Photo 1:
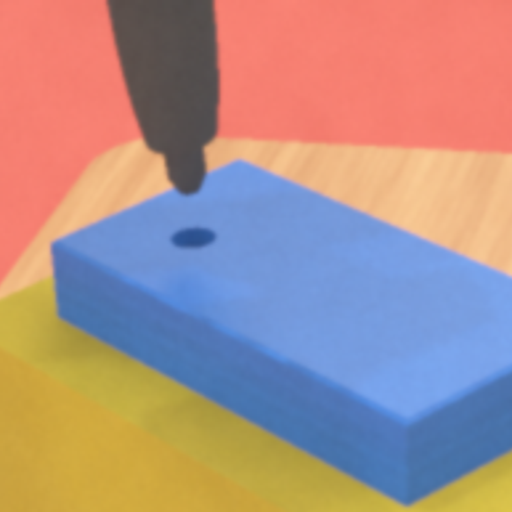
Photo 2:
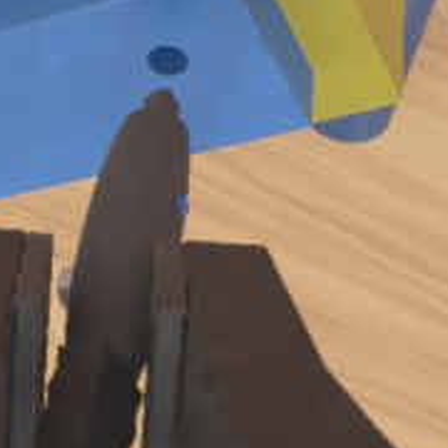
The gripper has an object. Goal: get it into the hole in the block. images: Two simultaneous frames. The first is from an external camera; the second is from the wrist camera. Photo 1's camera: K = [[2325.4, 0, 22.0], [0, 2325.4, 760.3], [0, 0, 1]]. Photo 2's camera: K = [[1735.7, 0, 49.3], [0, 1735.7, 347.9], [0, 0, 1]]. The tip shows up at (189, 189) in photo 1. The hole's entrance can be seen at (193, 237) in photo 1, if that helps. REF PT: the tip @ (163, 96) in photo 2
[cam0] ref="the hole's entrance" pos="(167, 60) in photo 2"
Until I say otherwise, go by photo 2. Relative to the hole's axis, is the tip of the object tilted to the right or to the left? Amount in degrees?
4° right
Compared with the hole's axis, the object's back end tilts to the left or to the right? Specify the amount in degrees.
4° left
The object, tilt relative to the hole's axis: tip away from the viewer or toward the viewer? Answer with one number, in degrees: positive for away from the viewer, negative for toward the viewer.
5
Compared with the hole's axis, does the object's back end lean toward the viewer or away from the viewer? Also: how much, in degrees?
5° toward
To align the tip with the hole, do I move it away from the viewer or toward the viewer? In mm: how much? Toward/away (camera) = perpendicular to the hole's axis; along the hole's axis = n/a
0.1 mm away
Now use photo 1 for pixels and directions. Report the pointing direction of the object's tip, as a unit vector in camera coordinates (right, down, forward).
[0.18, 0.71, 0.68]
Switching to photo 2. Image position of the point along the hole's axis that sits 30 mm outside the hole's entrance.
(137, 308)
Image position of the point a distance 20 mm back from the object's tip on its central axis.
(129, 245)
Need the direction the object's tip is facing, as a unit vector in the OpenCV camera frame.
[0.19, -0.75, 0.63]
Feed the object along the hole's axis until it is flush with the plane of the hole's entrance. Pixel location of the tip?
(167, 60)
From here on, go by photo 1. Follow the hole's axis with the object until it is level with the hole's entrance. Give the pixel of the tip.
(192, 238)
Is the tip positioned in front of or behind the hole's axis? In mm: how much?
0.0 mm
